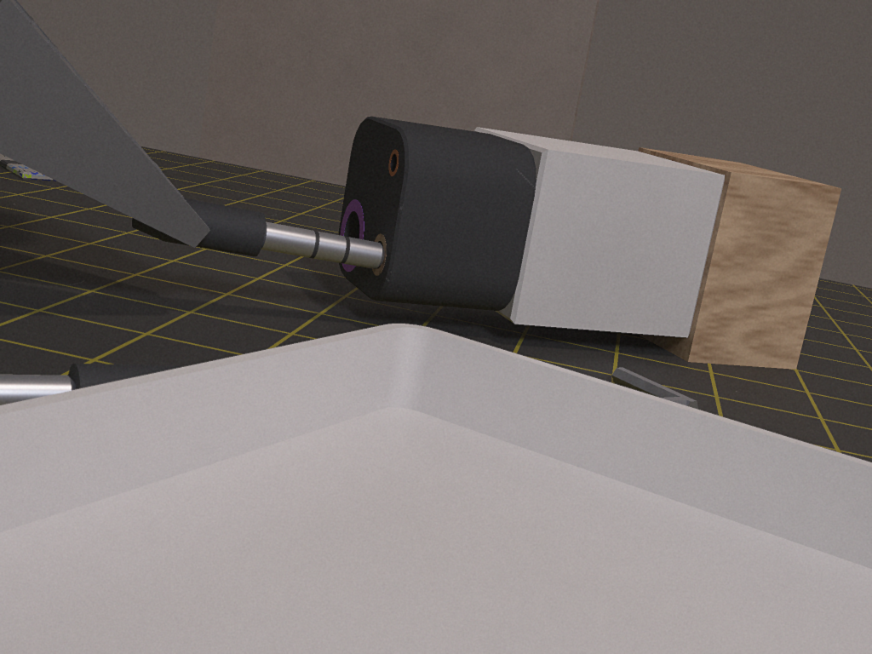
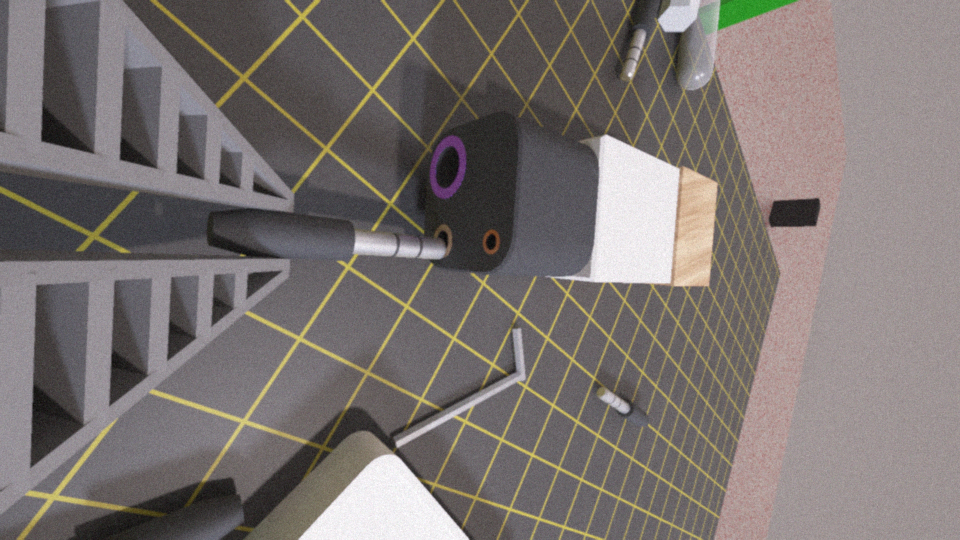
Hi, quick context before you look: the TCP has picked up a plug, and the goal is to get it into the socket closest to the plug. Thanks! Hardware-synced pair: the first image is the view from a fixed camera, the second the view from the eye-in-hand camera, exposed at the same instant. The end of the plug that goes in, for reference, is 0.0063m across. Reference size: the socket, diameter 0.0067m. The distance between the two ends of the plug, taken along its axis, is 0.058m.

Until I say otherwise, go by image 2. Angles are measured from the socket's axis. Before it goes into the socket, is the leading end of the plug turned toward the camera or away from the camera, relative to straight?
away
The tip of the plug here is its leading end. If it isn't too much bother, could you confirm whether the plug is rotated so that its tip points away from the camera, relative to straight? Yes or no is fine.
Yes
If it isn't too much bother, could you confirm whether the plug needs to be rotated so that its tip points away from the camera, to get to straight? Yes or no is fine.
No
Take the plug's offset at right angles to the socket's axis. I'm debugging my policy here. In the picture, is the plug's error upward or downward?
Downward
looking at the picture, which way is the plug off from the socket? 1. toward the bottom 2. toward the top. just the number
1
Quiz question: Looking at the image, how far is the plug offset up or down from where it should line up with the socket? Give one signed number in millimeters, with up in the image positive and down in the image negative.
-2.4 mm
